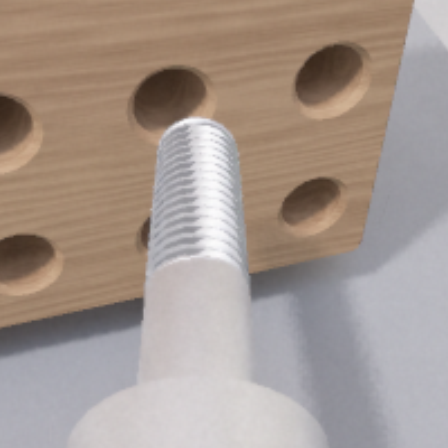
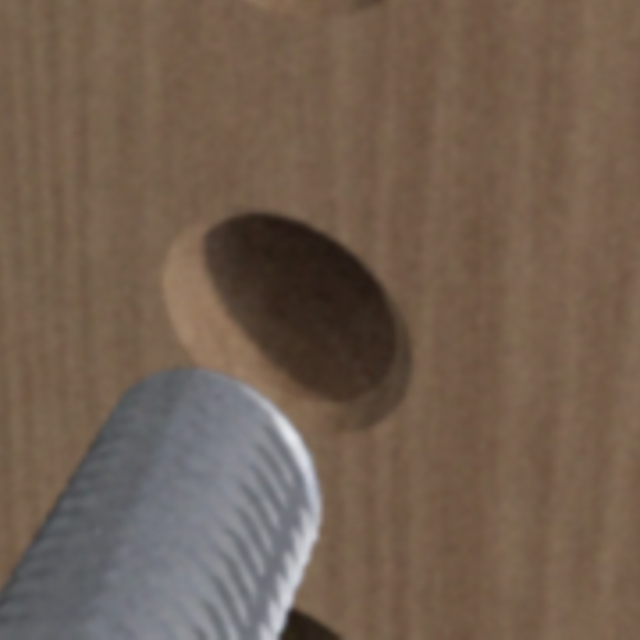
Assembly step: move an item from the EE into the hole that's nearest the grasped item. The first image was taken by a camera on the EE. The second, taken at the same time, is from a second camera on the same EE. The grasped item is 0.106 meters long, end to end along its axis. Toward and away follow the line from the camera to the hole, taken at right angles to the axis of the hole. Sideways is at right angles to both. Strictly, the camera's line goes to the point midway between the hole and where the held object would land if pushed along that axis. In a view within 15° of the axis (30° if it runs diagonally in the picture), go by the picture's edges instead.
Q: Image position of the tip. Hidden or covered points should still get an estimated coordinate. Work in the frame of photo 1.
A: (197, 151)
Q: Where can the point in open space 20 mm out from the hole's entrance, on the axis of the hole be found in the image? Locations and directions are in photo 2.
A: (216, 471)
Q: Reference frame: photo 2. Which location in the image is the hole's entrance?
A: (284, 321)
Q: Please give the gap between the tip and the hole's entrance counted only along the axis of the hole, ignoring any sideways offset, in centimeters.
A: 2.0 cm
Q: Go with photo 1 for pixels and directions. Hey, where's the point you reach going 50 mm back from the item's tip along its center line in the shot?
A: (197, 292)
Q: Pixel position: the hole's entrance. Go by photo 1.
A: (172, 106)
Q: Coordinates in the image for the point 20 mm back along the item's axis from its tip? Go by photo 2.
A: (150, 596)
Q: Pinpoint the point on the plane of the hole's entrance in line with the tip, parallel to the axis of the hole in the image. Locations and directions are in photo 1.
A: (175, 108)
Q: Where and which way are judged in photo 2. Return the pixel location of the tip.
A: (210, 475)
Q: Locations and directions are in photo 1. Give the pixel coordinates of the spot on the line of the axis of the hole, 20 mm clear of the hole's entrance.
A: (194, 150)
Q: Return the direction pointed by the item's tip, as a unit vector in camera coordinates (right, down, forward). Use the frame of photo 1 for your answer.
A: [-0.01, -0.58, 0.81]
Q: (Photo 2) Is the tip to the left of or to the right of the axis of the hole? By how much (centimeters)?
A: 0.0 cm
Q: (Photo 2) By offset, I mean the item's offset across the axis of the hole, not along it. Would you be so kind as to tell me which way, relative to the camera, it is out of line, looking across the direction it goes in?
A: Away from the camera
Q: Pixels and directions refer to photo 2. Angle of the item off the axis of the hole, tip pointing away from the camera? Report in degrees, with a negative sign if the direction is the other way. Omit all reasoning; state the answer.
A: 17
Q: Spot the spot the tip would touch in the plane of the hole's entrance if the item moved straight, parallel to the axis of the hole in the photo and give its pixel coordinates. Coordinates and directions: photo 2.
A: (278, 327)
